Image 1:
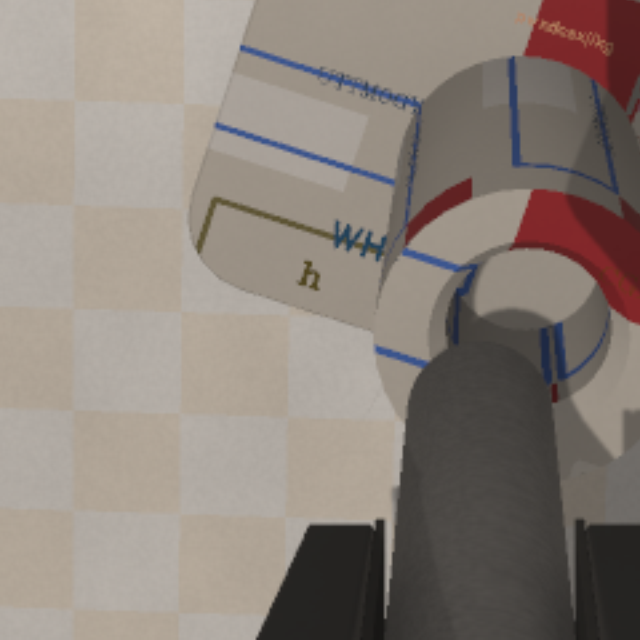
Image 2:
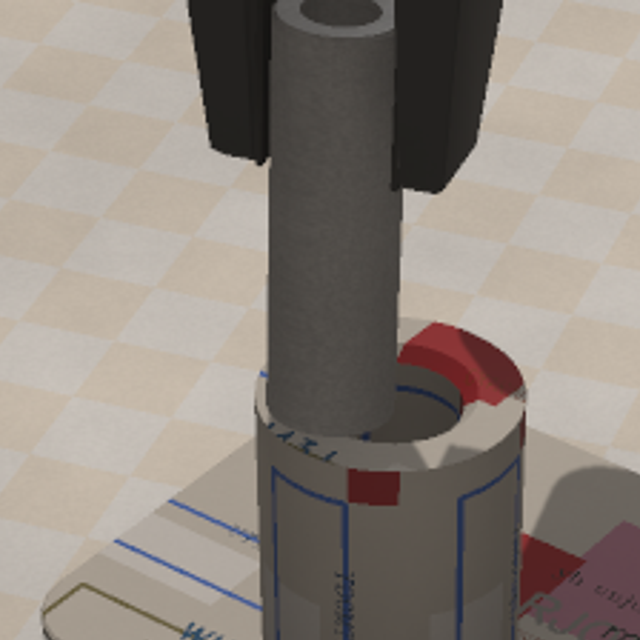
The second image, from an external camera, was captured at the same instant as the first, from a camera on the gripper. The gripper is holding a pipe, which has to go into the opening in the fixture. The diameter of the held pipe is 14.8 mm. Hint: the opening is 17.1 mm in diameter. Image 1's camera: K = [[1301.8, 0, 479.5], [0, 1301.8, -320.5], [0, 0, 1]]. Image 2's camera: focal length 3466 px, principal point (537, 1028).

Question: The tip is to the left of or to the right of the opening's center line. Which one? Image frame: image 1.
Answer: left
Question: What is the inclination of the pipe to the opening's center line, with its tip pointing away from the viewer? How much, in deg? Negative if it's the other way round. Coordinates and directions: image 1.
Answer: +5
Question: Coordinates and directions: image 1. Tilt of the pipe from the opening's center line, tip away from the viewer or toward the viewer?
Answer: away
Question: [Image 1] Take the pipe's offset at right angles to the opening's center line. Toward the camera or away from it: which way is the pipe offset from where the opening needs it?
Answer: Away
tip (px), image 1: (480, 414)
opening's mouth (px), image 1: (529, 338)
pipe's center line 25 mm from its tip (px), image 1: (480, 587)
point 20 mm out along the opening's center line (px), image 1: (536, 476)
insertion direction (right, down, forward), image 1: [0.00, -0.09, 1.00]
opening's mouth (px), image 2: (390, 392)
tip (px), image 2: (330, 404)
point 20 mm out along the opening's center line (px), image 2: (391, 242)
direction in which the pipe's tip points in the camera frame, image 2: [-0.06, 0.77, 0.63]
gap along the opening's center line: 2 mm
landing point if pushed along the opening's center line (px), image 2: (330, 417)
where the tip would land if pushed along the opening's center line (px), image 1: (480, 403)
